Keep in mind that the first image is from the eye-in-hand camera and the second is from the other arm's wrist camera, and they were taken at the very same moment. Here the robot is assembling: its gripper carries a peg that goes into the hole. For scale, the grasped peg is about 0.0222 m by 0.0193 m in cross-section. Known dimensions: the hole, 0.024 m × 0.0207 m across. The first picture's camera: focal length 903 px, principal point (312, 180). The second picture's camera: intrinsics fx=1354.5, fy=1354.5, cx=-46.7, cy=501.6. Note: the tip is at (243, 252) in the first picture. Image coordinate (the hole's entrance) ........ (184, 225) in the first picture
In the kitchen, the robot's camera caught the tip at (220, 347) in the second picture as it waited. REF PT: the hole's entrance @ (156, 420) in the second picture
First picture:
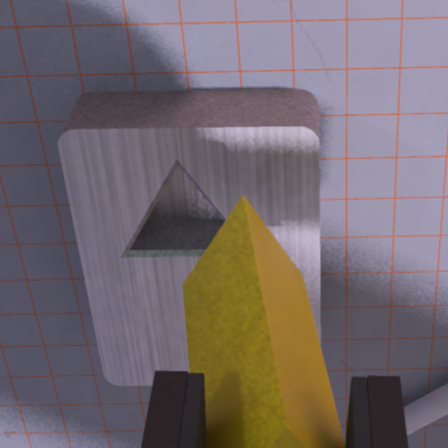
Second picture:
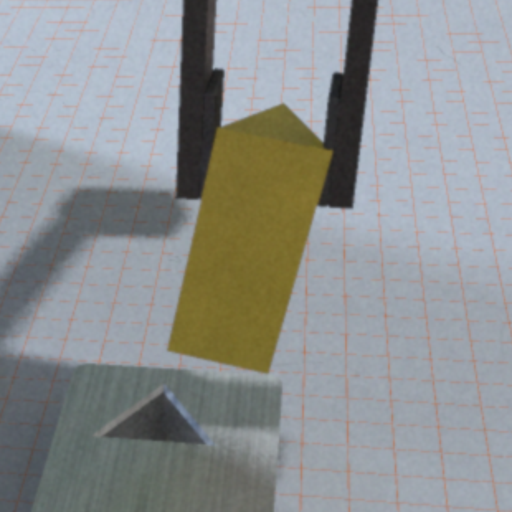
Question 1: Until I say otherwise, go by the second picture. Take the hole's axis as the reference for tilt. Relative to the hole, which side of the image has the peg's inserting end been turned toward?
Left

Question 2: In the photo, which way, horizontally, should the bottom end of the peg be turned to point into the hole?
Right

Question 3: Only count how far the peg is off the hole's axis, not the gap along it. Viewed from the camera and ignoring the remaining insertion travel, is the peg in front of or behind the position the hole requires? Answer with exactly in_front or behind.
behind

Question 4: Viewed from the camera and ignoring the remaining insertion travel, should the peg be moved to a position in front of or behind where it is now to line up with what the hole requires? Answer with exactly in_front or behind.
in_front

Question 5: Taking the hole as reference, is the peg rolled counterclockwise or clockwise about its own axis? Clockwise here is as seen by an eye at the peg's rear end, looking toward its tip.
Clockwise

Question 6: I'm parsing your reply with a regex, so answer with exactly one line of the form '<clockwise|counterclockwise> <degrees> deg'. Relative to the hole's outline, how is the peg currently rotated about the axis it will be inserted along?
clockwise 3 deg

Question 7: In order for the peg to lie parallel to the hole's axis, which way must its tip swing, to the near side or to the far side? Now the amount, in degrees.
1 degree to the near side
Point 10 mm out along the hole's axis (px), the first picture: (178, 257)
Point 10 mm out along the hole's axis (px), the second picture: (157, 383)
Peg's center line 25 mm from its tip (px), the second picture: (247, 246)
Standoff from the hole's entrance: 1.63 cm
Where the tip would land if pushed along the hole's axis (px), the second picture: (217, 410)
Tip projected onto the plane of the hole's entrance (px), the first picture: (247, 199)

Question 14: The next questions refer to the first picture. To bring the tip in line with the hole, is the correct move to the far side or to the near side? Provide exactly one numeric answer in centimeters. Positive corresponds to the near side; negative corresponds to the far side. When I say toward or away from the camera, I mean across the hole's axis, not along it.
-0.82

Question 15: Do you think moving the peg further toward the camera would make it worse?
Yes
